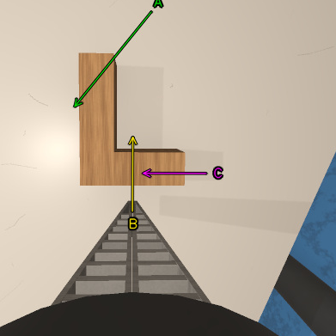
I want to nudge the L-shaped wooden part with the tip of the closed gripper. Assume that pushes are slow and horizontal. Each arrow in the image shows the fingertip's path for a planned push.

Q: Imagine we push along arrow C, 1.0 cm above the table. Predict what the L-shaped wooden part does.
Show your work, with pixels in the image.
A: The push goes from (206, 173) to (143, 173).
In the image, it goes mostly left.
The center of mass is at (117, 137).
The push's line passes below the center of mass.
Pushing left, below the center of mass, turns it clockwise.
Answer: It slides, and turns clockwise by about 15° (seen from above).
